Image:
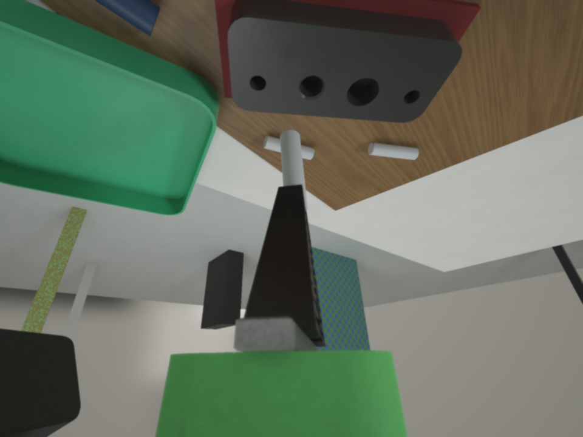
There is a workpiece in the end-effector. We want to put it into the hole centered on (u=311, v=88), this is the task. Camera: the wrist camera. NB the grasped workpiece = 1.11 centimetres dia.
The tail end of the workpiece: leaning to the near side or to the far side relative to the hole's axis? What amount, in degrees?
far side, 4°
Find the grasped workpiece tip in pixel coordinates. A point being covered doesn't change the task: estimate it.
(289, 136)
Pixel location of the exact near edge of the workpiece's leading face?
(288, 130)
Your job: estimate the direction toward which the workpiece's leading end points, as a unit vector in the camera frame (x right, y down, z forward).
[-0.06, -0.91, 0.41]
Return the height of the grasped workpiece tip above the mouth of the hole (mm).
38.4 mm
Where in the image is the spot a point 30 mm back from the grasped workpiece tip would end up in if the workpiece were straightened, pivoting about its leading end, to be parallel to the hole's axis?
(291, 180)
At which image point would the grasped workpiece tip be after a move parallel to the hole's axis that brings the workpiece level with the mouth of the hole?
(287, 91)
